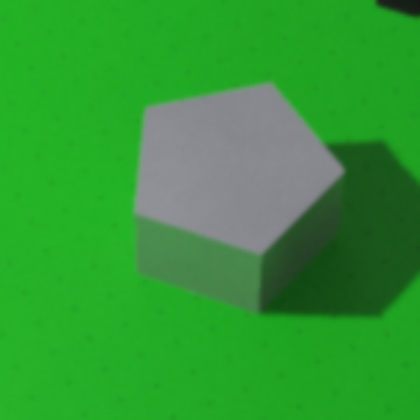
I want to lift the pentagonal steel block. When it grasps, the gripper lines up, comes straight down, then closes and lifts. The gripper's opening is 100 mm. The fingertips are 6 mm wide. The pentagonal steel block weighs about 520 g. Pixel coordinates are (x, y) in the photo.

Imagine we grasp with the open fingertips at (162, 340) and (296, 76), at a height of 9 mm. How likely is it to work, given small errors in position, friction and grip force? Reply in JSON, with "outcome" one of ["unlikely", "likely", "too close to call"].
{"outcome": "likely"}
